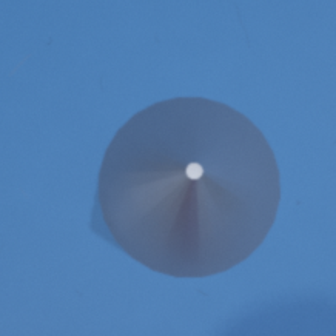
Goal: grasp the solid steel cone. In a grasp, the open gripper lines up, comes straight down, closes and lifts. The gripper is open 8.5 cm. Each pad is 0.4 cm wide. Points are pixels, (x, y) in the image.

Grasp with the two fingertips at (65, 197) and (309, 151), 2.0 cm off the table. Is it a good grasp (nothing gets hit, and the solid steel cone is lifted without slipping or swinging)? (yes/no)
no
